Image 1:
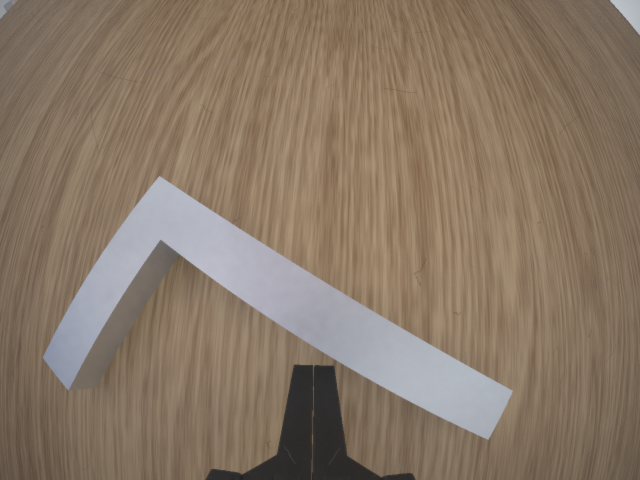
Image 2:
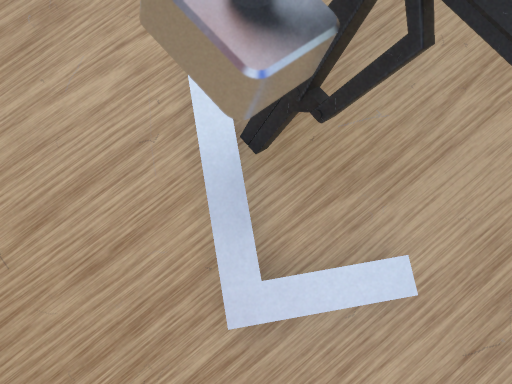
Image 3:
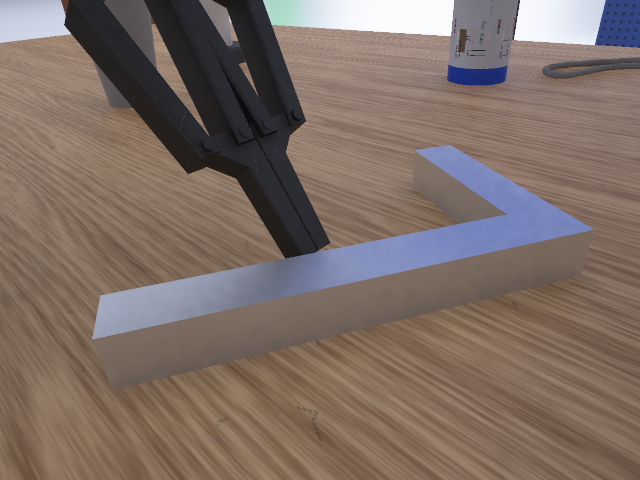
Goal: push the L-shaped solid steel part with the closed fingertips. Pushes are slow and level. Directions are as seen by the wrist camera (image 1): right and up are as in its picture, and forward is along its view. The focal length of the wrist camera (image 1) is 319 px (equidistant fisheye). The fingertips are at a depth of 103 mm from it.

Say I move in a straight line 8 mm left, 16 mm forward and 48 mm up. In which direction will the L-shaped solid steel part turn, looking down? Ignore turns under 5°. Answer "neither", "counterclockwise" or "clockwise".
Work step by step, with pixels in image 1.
The push goes from (313, 376) to (292, 238).
In image 1, it goes mostly up.
The center of mass is at (237, 312).
The push's line passes right of the center of mass.
Pushing up, right of the center of mass, turns it counterclockwise.
Answer: counterclockwise

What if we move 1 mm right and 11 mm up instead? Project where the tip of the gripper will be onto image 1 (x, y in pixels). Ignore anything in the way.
(316, 348)

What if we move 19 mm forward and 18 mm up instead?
(314, 313)

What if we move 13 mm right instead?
(351, 376)

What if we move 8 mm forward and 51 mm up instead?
(313, 229)
